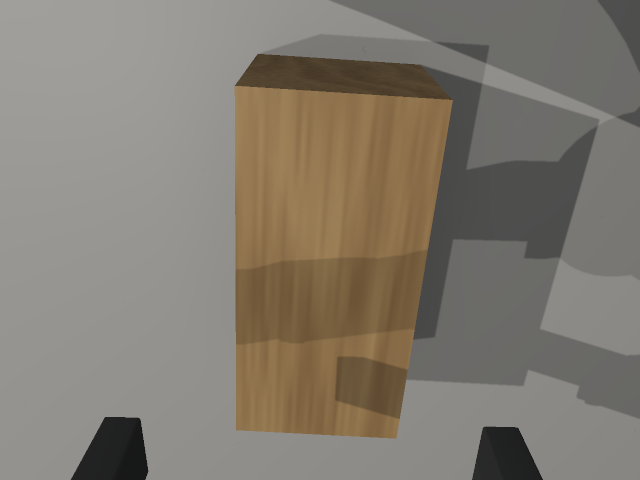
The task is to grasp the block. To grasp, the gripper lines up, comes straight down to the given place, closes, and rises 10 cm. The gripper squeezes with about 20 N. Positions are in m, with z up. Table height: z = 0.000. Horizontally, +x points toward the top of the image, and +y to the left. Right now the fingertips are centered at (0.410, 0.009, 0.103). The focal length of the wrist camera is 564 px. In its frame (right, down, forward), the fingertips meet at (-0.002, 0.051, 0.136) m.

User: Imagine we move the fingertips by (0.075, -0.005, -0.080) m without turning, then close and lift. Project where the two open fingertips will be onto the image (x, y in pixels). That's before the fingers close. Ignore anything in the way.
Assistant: (202, 66) and (462, 73)

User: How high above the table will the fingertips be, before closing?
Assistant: 0.023 m

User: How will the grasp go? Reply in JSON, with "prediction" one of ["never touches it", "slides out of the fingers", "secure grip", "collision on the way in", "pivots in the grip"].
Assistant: {"prediction": "secure grip"}

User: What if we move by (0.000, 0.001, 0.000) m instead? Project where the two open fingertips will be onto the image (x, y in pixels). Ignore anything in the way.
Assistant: (141, 446) and (474, 454)

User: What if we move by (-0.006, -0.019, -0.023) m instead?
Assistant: (239, 398) and (522, 405)
